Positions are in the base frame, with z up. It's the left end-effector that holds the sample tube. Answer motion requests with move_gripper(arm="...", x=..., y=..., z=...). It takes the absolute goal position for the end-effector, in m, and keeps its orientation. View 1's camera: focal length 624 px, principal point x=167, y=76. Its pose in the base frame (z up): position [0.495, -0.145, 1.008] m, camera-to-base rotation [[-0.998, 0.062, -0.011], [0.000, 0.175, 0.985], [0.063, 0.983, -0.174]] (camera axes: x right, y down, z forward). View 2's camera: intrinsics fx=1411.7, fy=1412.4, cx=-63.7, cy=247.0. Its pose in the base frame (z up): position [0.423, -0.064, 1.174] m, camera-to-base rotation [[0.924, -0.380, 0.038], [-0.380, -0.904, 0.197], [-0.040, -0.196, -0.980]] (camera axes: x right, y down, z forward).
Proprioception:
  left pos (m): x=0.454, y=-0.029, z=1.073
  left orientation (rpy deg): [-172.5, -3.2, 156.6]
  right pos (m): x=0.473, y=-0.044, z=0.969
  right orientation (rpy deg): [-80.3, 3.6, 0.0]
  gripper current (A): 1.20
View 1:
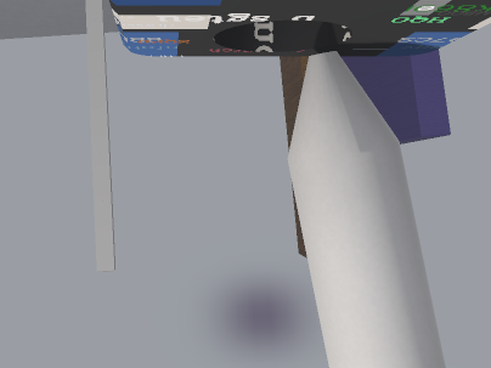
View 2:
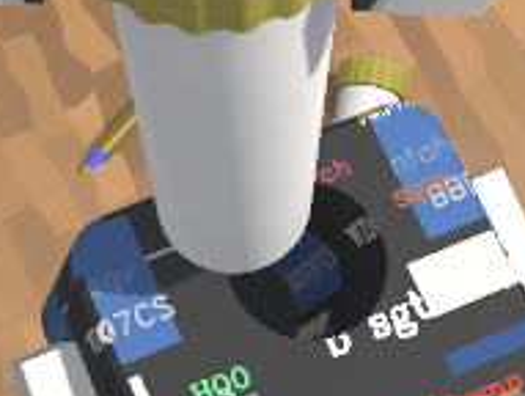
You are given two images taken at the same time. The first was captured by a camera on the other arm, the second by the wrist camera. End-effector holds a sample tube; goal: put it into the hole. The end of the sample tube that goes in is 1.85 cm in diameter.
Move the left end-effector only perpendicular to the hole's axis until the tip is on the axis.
move_gripper(arm="left", x=0.462, y=-0.035, z=1.073)

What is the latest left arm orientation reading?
[-172.5, -3.2, 156.6]
